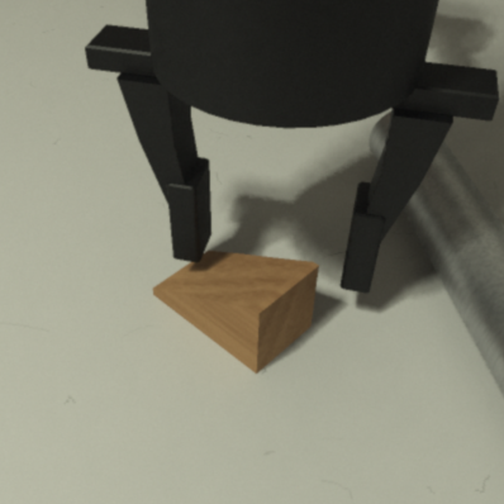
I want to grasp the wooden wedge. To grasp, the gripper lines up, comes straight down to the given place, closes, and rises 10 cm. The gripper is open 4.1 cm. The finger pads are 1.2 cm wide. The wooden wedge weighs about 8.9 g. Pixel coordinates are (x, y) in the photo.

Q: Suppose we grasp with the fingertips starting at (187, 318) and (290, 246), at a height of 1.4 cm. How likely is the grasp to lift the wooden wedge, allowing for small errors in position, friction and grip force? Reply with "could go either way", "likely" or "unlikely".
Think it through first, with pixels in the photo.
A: Way in: clear.
The fingers overlap it by 0.6 cm from their tips.
Width at the pads: 2.3 cm
Once gripped, the pads press on it head-on.
Weight: about 8.9 g
Center of mass: (244, 300), 0.2 cm horizontally from the middle of where it's gripped
The pads can hold that.
Answer: likely
